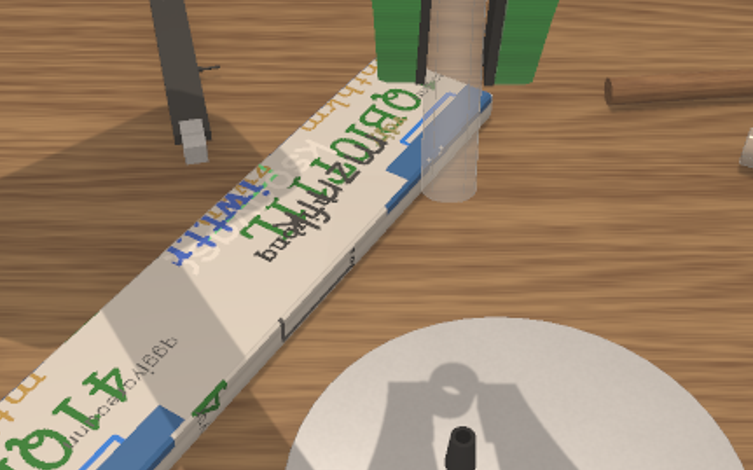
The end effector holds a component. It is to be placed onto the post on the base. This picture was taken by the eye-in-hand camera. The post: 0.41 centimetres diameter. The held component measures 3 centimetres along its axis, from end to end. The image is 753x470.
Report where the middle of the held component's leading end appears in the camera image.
(448, 191)

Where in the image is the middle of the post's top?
(463, 436)

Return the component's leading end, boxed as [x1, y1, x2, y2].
[420, 179, 475, 203]

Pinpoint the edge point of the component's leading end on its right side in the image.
(475, 193)

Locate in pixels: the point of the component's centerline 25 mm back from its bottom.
(455, 15)

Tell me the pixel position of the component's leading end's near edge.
(446, 203)

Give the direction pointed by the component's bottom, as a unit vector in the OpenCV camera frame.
[-0.01, 0.89, 0.45]

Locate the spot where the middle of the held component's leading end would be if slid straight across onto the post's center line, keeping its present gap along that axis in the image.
(470, 369)

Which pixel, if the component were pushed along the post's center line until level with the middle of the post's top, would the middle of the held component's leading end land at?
(442, 259)

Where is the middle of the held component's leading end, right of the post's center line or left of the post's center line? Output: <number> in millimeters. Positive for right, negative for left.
-5

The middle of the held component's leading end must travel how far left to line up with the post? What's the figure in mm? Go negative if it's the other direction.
-5

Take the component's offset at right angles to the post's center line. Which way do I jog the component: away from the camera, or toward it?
toward

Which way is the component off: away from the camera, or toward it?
away

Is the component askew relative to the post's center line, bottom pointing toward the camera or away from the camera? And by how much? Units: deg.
Toward, 16°

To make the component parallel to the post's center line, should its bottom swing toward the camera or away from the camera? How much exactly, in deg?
Away, 16°

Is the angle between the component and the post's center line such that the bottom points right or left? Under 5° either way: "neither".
neither

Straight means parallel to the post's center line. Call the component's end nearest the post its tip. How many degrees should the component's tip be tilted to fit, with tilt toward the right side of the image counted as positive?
-2°

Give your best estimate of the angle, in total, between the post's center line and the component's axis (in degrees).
16°
